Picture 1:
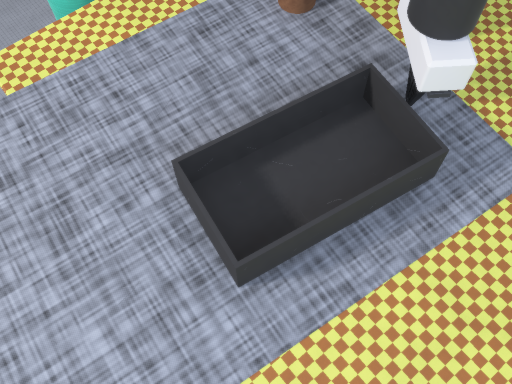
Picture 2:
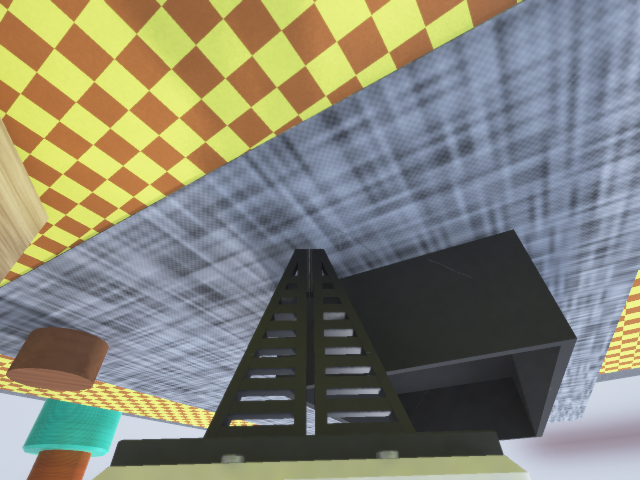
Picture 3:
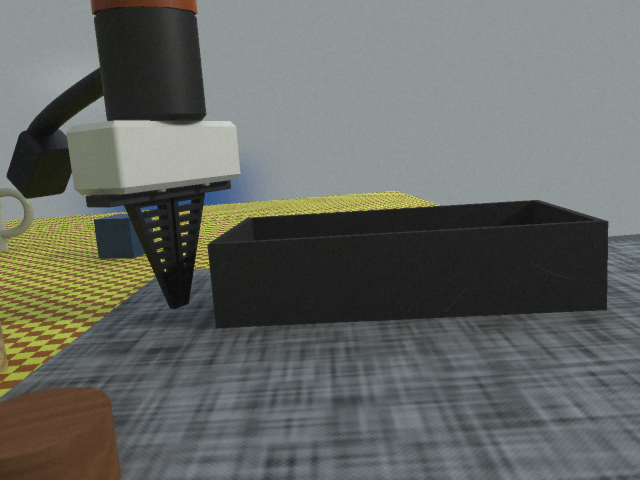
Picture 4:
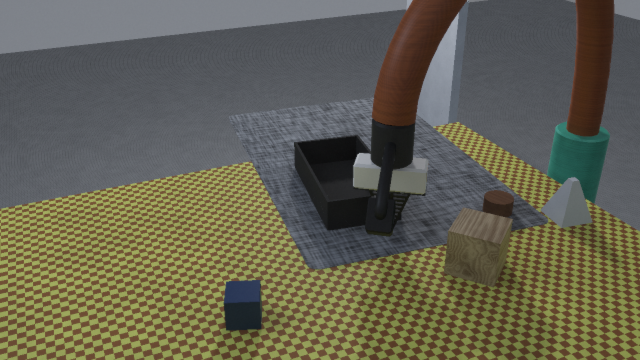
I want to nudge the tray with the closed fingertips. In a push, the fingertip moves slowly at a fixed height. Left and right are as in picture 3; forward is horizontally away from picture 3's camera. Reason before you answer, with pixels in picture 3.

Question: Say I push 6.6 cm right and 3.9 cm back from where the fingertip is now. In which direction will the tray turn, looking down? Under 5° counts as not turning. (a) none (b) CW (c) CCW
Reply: Center of mass: (397, 267)
Path: (179, 306) to (289, 319)
Looking along the push, its line passes 7.8 cm right of the center of mass.
Pushing on the right turns it counterclockwise.
Answer: c
